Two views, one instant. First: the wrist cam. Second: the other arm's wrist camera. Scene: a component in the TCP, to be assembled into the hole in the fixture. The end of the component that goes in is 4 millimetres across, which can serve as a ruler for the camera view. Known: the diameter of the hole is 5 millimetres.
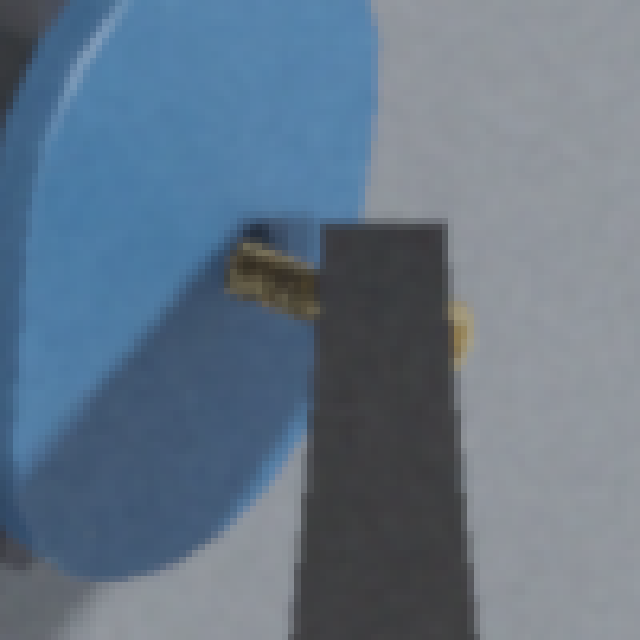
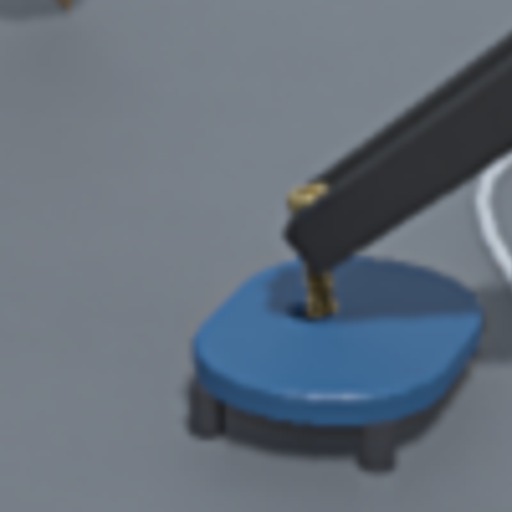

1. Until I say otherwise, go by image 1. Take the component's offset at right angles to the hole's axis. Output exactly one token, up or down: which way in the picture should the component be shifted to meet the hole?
up
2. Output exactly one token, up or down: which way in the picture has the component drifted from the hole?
down
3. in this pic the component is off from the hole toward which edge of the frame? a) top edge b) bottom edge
b
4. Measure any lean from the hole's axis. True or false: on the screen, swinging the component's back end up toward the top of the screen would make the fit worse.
True
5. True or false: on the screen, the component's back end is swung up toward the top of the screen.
True
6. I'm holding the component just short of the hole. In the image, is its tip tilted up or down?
Down
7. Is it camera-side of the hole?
Yes.
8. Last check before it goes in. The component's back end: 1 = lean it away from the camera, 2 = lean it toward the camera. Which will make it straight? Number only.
2
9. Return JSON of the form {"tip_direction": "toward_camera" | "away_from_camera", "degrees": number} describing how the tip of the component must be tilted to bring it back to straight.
{"tip_direction": "away_from_camera", "degrees": 6}
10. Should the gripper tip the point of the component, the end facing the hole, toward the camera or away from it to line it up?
Away from it
